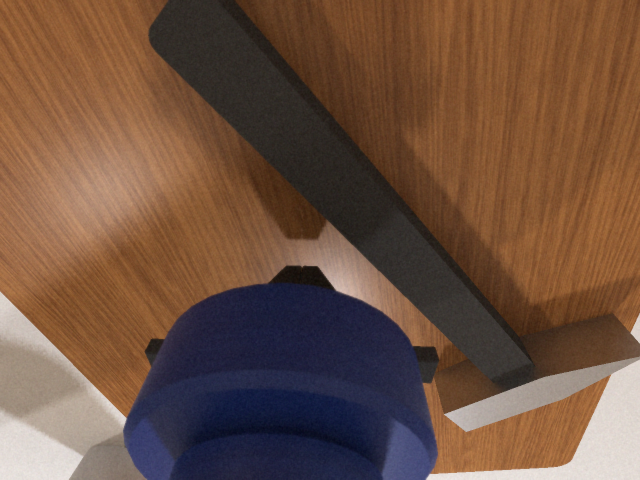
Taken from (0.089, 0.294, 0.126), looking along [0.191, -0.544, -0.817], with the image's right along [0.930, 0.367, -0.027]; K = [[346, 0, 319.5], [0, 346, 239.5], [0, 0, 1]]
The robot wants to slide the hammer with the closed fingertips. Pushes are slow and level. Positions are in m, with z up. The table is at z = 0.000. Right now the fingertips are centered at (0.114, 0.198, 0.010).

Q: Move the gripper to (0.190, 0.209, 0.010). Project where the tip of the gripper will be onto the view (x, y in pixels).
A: (464, 301)

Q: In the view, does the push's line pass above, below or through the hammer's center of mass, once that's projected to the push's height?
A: Above it

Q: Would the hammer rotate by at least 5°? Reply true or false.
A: true
